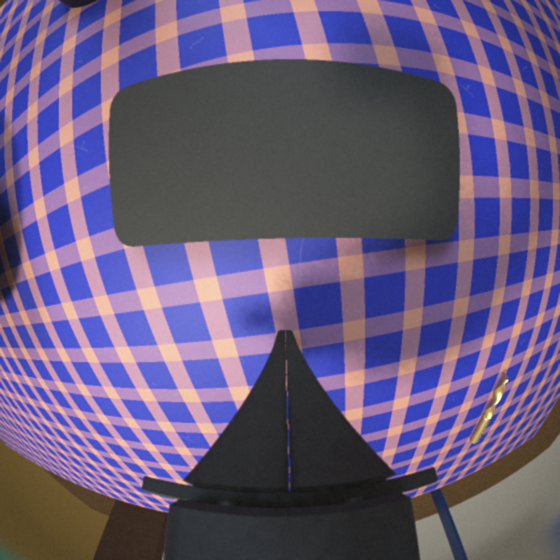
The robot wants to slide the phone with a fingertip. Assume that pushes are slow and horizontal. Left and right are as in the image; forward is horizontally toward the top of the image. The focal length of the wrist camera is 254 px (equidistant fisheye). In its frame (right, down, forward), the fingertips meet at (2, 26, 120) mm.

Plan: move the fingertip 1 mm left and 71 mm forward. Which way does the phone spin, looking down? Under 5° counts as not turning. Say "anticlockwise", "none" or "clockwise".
none
